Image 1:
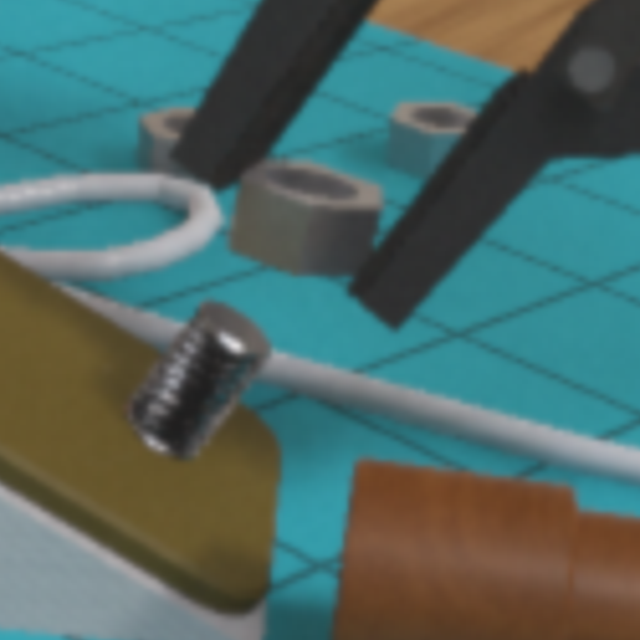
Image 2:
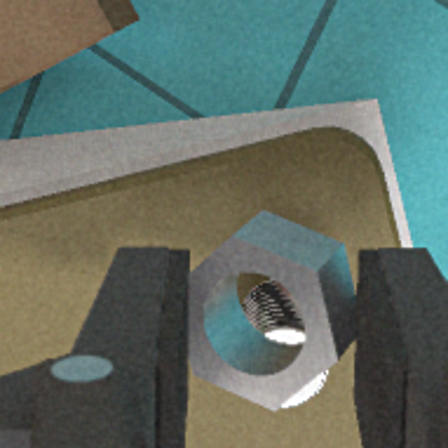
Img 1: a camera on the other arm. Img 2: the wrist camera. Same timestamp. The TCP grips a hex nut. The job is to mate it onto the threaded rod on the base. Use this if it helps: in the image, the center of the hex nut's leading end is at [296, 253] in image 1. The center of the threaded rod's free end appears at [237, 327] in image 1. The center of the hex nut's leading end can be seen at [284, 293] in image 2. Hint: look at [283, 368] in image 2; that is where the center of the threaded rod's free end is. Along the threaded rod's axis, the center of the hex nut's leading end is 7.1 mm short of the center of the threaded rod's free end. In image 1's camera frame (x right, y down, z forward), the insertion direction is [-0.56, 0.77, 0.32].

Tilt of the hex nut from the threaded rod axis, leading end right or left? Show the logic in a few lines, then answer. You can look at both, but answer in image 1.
Leading end at [296, 253]
10 mm back along its center line: [315, 170]
If it were straight, that would be at [346, 185]
The difference has a component of 34.7 px left
At about 8.9 px/mm, that's 34.7 / 8.9 = 3.9 mm
Its back end leans asin(3.9 / 10) = 23° that way, so its leading end points right
Final answer: Right
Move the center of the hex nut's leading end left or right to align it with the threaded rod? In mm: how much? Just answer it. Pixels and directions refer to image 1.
Left, 0.5 mm
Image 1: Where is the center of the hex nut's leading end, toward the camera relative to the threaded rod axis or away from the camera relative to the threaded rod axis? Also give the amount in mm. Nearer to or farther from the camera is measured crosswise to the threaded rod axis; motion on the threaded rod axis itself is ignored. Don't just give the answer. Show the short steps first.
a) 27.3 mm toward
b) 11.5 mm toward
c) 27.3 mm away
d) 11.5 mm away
Image 1: leading end at [296, 253], threaded rod at [237, 327]
Image 2: leading end at [284, 293], threaded rod at [283, 368]
Let g be the gap along the axis, d the offset away from image 1's camera, and s the offset to the right in image 1
s ≈ 0.5 mm
In image 1 it looks 10.7 mm out along the axis: 0.93 g + 0.36 d = 10.7
In image 2 it looks -7.6 mm out along the axis: 0.41 g - 0.91 d + 0.01 s = -7.6
Solving: g = 7.0 mm, d = 11.5 mm
Final answer: d
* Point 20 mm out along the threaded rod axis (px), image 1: [340, 186]
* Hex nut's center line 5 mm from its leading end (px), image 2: [266, 311]
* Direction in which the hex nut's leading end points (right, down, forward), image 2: [0.31, -0.20, 0.93]
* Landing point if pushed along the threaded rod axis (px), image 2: [282, 269]
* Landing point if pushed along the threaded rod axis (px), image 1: [262, 300]
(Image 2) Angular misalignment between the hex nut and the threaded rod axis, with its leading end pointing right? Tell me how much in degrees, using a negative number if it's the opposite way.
+23
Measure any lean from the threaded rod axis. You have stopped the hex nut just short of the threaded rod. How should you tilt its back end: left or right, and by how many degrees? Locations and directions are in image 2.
Right, 23°
